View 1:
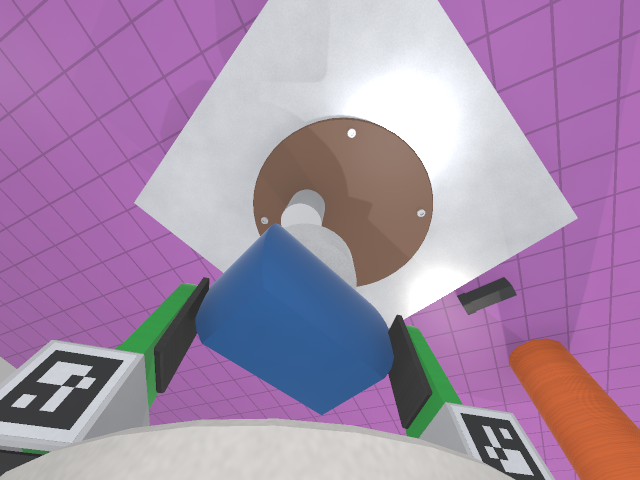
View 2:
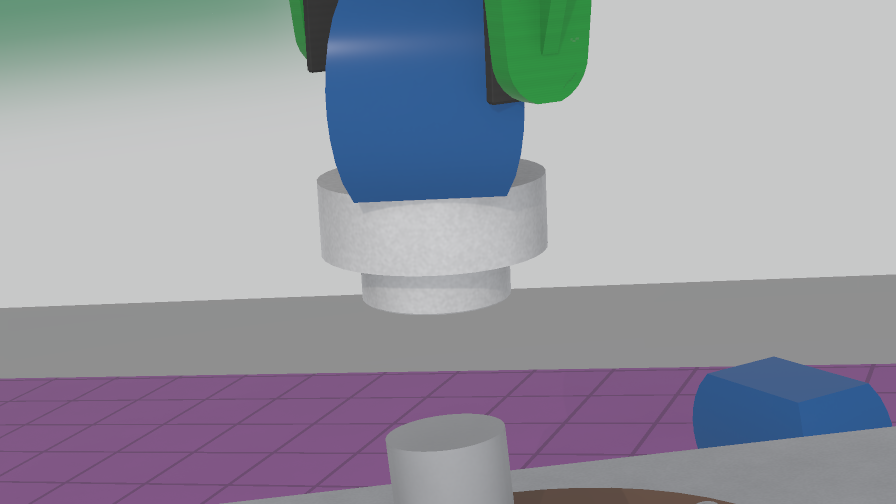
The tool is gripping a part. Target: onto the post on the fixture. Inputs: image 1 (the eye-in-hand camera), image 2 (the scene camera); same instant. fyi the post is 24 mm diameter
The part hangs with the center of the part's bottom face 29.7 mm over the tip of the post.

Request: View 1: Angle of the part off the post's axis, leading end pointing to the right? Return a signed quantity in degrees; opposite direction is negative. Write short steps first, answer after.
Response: Leading end at [306, 256]
50 mm back along its center line: [299, 336]
If it were straight, that would be at [284, 337]
The difference has a component of 13.4 px to the right
At about 3.16 px/mm, that's 13.4 / 3.16 = 4.2 mm
Its tail end leans asin(4.2 / 50) = 5° that way, so its leading end points to the left
=> -5
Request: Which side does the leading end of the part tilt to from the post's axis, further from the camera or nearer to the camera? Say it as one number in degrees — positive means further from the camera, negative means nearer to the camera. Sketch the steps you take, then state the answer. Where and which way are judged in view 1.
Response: If it were straight, the part would be seen about 32° from end-on
It's seen about 30° from end-on
Its tail end leans 32 - 30 = 2° nearer to the camera, so its leading end points further from the camera
=> +2
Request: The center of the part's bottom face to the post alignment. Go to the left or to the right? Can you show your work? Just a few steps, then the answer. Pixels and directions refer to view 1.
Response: Leading end at [306, 256], post at [301, 223]
Gap along the axis ≈ 29.7 mm
Pushed straight on, it lands at [313, 230]
Its miss has a component of 14.5 px to the right
Scale that way ≈ 1.71 px/mm
Offset = 14.5 / 1.71 = 8.5 mm
=> Left
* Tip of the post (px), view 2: [445, 432]
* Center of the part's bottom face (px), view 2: [436, 294]
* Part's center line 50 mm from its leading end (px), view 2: [424, 30]
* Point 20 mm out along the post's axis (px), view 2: [433, 334]
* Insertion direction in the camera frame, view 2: [0.12, 0.98, 0.18]
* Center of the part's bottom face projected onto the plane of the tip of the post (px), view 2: [455, 443]
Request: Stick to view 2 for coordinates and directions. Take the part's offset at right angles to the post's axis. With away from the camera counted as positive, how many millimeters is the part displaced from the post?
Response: -8.6 mm
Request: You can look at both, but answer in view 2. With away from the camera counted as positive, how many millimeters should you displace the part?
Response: 8.6 mm
